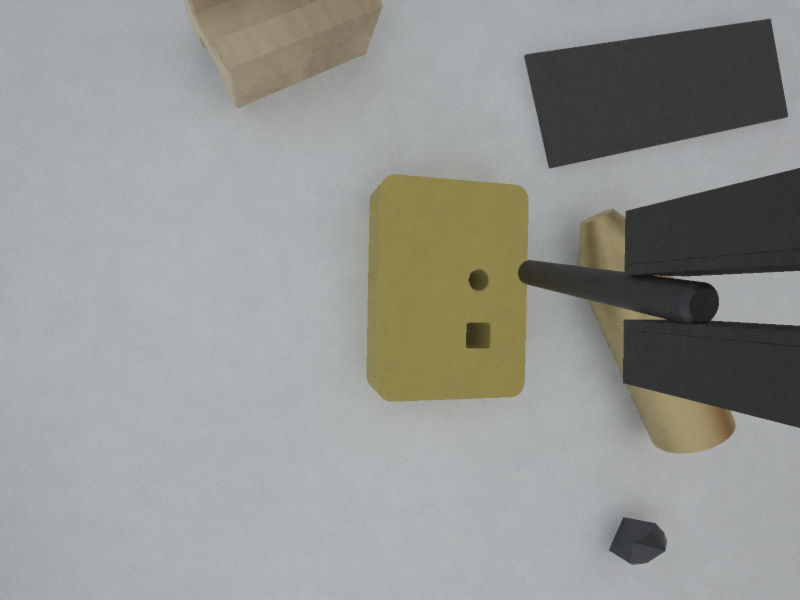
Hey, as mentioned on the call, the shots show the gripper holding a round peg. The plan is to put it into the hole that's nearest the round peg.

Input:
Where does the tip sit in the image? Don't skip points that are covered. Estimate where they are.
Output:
(528, 272)
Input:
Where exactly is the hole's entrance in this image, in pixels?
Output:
(479, 279)
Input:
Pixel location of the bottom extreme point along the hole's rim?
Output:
(480, 290)
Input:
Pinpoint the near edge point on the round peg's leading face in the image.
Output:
(519, 272)
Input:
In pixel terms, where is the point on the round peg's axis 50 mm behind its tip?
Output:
(657, 296)
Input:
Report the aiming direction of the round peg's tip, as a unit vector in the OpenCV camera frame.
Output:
[-0.18, -0.14, 0.97]
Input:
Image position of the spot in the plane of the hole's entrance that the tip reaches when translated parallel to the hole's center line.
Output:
(484, 276)
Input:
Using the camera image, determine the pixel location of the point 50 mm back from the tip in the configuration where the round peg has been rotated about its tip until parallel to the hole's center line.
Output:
(679, 257)
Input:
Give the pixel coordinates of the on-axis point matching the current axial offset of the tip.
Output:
(522, 276)
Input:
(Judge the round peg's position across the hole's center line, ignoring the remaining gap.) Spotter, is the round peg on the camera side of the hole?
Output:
No
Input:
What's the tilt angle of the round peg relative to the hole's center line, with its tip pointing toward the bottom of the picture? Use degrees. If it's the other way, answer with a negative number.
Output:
-7
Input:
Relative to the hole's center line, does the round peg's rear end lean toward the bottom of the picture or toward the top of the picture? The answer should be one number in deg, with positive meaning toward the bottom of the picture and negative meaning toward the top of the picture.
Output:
7
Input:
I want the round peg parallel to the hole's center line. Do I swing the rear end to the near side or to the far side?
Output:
far side
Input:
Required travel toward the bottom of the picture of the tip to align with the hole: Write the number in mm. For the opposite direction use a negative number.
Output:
1.0
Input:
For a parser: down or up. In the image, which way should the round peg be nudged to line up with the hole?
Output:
down
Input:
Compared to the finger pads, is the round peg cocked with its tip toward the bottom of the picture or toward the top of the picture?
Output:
up
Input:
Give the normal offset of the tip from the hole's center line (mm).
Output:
2.0 mm
